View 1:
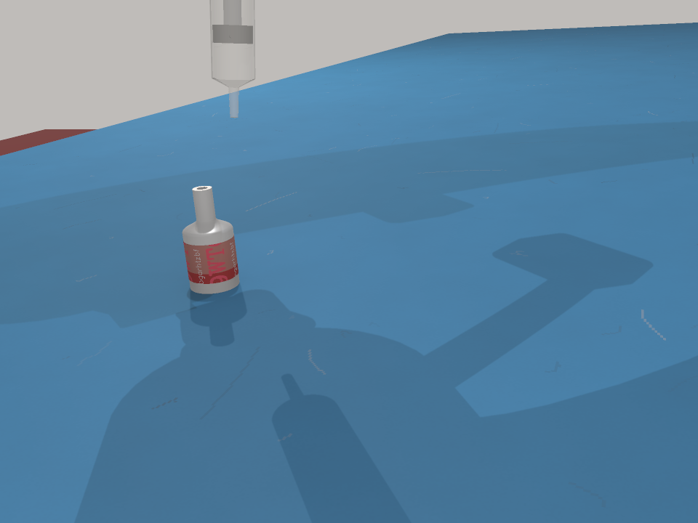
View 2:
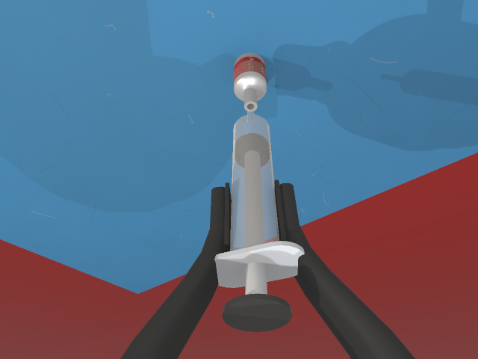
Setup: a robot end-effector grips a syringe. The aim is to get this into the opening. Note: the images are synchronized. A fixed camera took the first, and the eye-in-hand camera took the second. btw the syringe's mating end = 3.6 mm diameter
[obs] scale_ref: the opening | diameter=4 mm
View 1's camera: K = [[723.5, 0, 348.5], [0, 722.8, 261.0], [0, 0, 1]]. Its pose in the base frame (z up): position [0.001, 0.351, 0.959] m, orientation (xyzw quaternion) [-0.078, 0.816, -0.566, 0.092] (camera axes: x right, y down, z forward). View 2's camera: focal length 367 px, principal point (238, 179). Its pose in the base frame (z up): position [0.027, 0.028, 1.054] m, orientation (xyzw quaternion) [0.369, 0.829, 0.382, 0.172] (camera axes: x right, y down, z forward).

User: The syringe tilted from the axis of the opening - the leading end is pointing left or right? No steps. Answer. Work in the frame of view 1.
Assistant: left
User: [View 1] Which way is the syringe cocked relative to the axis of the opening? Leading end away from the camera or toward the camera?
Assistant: toward
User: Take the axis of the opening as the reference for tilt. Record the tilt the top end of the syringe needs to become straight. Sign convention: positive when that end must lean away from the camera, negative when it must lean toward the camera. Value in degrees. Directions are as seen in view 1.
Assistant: -2°
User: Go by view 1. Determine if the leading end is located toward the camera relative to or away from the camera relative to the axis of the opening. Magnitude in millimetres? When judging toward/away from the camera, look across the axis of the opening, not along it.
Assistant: away, 5.4 mm
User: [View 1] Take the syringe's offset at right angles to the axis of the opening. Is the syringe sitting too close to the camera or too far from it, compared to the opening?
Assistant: Too far
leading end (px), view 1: (234, 117)
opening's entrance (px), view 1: (202, 188)
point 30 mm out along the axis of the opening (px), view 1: (190, 104)
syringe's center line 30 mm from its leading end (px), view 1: (232, 30)
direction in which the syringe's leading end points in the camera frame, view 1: [-0.03, 0.96, 0.29]
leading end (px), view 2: (250, 112)
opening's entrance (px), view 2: (250, 106)
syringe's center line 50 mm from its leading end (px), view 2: (253, 188)
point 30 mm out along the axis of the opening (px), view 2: (251, 146)
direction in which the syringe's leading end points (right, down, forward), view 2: [0.01, -0.69, 0.73]
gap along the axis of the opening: 23.5 mm
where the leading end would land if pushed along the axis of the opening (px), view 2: (250, 81)
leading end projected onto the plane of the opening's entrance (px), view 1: (241, 180)
